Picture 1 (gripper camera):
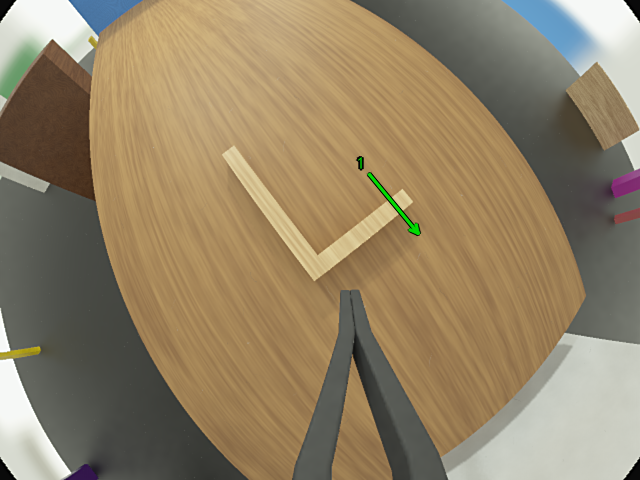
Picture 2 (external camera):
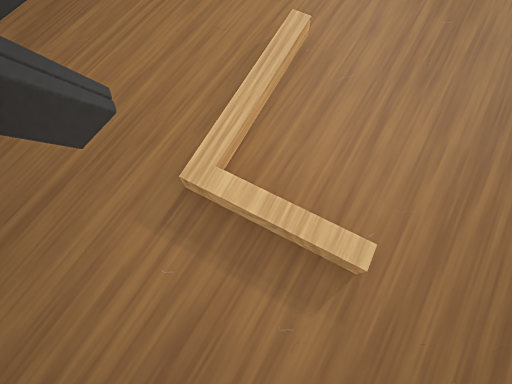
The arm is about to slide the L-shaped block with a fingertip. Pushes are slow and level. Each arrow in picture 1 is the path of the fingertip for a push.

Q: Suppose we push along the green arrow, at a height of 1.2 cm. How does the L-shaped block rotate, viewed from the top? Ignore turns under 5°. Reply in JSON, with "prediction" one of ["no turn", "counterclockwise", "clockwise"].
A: {"prediction": "clockwise"}

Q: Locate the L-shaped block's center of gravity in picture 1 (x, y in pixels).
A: (307, 215)
